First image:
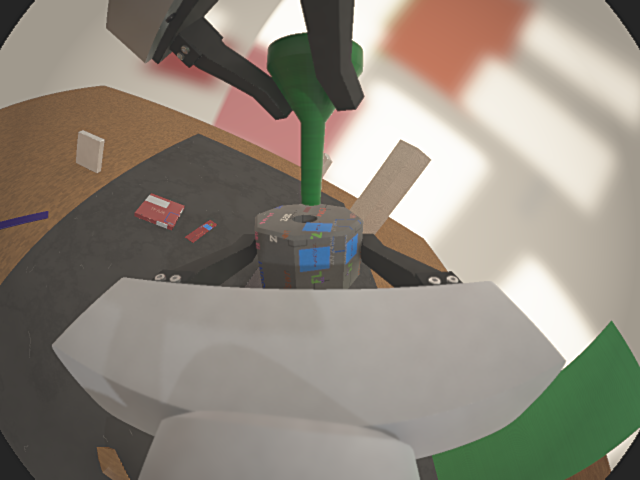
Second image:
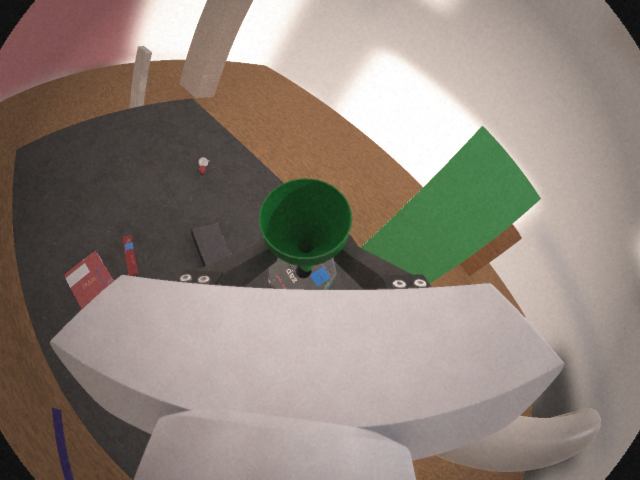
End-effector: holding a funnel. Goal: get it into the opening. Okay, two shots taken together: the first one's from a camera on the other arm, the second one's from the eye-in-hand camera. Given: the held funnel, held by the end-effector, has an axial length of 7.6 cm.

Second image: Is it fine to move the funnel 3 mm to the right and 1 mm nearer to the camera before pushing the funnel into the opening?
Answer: No. That move goes the wrong way. Tilt the funnel's tail end 2° to the left, pivoting on its tip. Move the funnel 3 mm to the left and 1 mm nearer to the camera. Then slide it straight in.
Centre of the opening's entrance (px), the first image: (304, 218)
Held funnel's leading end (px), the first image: (310, 203)
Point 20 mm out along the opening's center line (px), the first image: (304, 179)
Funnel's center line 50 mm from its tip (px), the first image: (313, 100)
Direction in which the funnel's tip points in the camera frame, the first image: [-0.03, 0.91, 0.41]
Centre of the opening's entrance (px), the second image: (303, 270)
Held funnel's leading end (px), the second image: (306, 265)
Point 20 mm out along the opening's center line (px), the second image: (301, 262)
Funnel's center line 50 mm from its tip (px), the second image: (306, 237)
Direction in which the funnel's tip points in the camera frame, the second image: [-0.04, 0.42, 0.91]
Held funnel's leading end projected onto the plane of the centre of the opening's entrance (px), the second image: (307, 268)
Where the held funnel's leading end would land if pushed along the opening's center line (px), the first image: (311, 219)

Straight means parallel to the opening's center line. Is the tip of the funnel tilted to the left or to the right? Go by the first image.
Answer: The tip is tilted to the left.

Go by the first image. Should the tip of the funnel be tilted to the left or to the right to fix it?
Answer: The tip should be tilted to the right.
